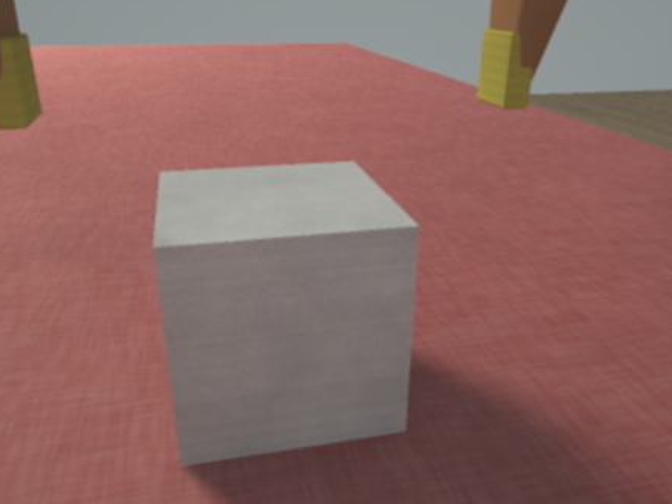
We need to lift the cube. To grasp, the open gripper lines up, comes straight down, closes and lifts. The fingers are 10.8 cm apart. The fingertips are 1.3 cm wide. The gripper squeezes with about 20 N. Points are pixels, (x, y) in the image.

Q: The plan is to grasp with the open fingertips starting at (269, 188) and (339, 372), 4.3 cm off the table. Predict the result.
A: It's held firmly, and lifts cleanly.
